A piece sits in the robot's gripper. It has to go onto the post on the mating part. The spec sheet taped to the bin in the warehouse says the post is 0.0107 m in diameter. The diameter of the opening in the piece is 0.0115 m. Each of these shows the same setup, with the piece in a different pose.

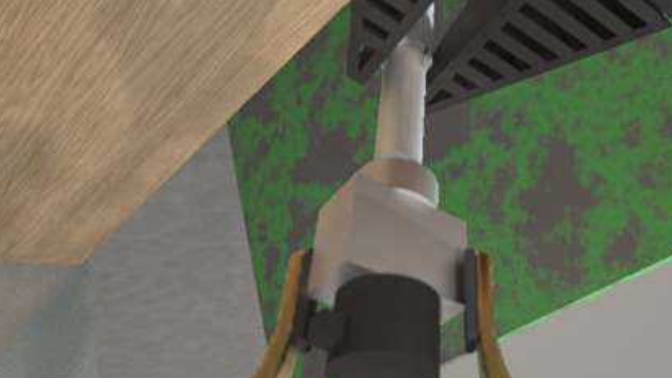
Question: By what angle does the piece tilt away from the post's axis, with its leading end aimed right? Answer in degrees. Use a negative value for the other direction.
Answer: 0
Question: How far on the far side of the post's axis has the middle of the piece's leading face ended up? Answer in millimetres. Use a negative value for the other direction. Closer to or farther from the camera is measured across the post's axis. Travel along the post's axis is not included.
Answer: 0.0
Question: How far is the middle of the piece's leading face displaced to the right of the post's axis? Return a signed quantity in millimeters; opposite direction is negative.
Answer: 0.0
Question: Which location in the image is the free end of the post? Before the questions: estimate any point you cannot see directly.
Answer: (397, 168)
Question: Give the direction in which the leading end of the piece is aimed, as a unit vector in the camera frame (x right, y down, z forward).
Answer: [-0.01, -0.77, 0.63]
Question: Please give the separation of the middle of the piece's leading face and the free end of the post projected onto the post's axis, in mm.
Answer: 4.9 mm

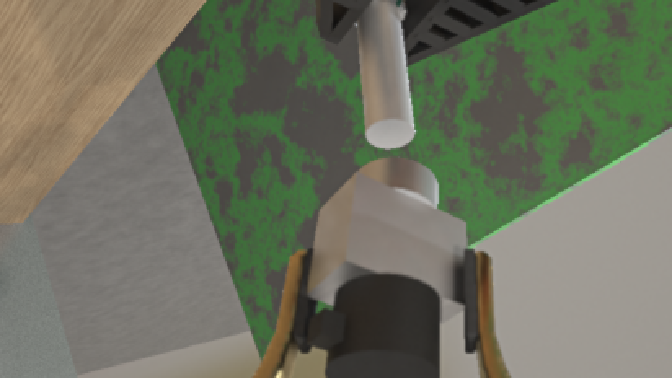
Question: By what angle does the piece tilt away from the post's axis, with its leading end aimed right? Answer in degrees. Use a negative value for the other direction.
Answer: 8
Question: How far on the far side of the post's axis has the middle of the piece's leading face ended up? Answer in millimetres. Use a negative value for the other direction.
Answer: 5.0
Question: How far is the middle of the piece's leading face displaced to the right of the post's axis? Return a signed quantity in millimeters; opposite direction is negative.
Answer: 0.1
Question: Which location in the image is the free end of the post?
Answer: (390, 134)
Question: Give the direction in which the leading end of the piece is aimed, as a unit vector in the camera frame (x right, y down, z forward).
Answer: [-0.01, -0.77, 0.63]
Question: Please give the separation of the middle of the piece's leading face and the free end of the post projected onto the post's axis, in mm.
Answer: 10.0 mm

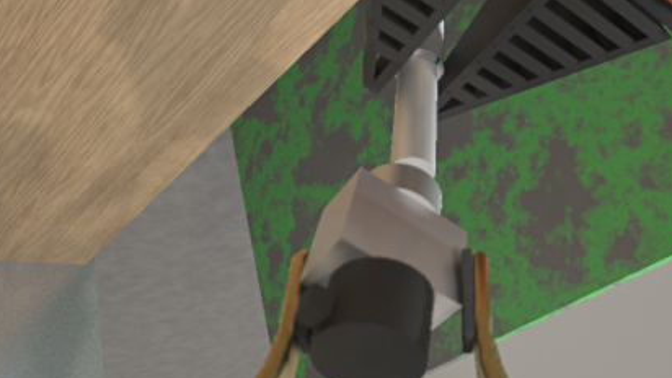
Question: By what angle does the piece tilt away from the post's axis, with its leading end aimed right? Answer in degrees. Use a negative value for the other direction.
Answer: 5
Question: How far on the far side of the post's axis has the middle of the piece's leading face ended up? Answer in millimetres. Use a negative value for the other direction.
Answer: -3.5
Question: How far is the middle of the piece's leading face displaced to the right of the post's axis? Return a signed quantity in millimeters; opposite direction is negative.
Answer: -2.3
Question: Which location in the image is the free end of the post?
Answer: (412, 172)
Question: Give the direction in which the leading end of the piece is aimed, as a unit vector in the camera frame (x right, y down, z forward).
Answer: [0.06, -0.64, 0.76]
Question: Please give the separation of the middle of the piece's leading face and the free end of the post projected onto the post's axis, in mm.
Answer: 9.7 mm

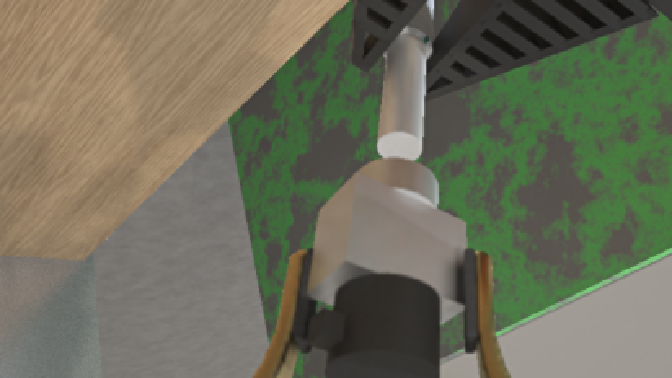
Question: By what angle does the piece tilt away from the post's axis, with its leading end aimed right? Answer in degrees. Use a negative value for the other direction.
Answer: 0
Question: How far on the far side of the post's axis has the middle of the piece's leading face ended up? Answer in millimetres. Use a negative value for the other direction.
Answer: -4.1
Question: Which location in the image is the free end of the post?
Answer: (399, 147)
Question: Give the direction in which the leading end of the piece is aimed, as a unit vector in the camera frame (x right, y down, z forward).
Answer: [-0.01, -0.77, 0.63]
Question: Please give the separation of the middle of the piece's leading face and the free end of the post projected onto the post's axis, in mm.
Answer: 15.0 mm
